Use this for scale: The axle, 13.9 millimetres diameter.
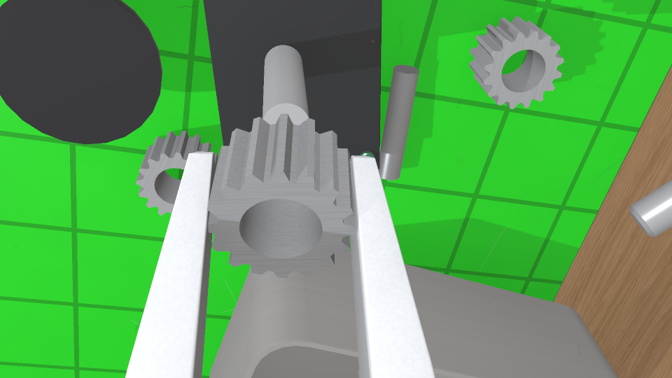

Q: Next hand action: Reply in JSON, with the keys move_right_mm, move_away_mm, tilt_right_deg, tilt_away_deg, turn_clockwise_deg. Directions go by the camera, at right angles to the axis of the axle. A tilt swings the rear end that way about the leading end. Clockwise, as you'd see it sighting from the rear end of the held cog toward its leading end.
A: {"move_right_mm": 0.7, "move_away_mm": 5.6, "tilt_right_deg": 4, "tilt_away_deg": -9, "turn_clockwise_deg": 0}
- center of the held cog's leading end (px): [285, 170]
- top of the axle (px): [286, 125]
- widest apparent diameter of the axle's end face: 47 px
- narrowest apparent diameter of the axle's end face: 43 px
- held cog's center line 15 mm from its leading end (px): [282, 213]
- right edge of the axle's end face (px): [309, 124]
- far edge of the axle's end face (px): [287, 146]
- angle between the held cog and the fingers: 15°
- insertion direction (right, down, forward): [-0.09, -0.52, 0.85]
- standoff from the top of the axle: 36.7 mm
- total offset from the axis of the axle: 5.6 mm
